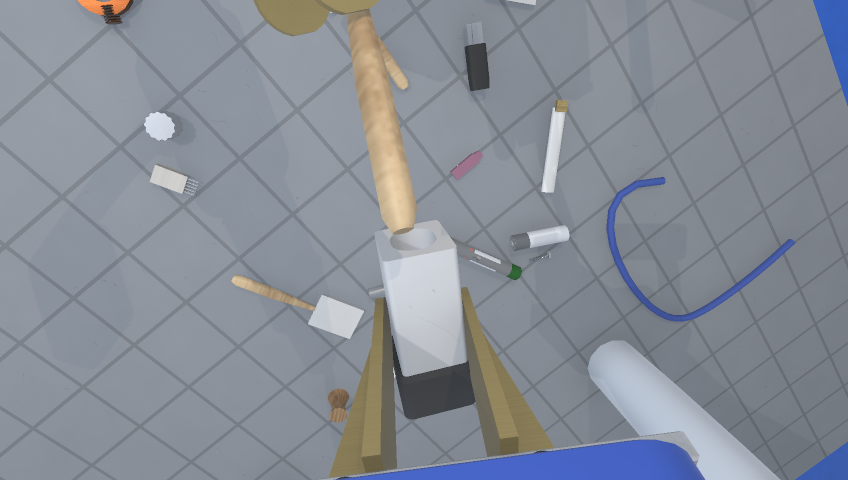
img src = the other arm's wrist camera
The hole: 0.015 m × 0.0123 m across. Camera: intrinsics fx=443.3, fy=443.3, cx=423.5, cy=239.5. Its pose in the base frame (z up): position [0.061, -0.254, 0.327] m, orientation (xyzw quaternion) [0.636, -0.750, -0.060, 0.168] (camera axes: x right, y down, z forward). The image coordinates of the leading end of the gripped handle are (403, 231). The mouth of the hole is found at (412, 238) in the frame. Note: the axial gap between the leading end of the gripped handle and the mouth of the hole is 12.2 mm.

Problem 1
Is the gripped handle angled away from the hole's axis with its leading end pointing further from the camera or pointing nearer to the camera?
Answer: nearer

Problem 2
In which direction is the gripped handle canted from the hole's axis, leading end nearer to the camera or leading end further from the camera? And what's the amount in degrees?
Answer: 34 deg nearer

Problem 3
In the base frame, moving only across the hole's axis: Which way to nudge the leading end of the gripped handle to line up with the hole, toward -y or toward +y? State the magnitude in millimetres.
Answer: 4.4 mm -y

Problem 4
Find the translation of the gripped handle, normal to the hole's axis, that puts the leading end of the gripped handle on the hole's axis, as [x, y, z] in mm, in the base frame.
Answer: [1.7, -4.4, -23.6]

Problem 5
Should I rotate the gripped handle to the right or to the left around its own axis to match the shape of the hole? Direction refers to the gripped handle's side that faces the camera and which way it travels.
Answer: left

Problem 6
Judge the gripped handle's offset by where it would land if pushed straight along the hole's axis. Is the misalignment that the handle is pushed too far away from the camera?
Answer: No

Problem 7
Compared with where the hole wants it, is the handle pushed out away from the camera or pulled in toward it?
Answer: Pulled in

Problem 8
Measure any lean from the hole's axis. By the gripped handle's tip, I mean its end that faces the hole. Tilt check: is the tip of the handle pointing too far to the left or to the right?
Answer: right

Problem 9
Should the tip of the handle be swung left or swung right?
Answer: It should be swung left.

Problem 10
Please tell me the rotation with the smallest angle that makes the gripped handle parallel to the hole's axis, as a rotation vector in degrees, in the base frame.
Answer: [0, -34, 0]
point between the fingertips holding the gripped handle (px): (327, 23)
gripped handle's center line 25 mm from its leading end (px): (380, 123)
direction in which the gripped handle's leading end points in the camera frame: [0.21, 0.96, -0.18]
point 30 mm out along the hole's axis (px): (396, 127)
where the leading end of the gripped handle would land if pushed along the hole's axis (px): (410, 281)
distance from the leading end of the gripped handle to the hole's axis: 24.0 mm
